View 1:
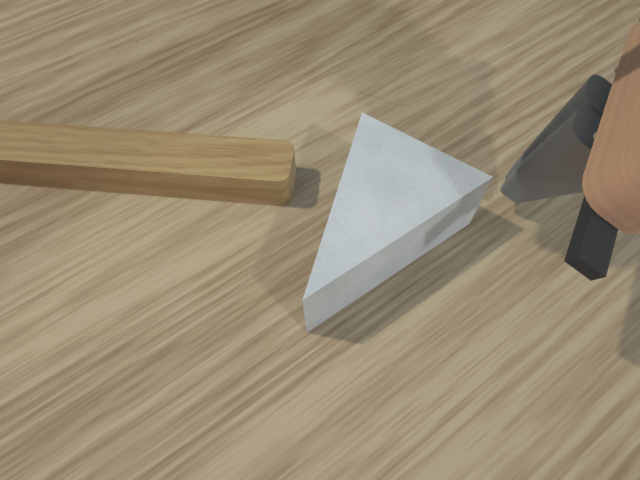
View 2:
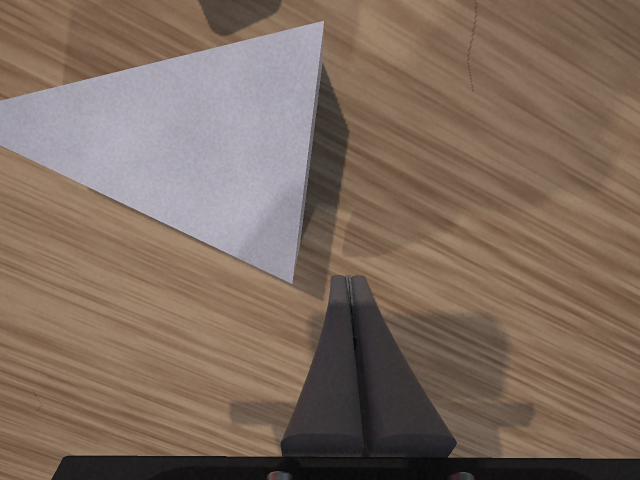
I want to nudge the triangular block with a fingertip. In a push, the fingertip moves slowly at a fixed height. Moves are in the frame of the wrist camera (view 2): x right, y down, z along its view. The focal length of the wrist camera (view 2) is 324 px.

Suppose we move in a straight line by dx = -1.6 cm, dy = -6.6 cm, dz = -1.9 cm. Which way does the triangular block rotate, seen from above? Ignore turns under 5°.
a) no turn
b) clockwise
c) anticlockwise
c
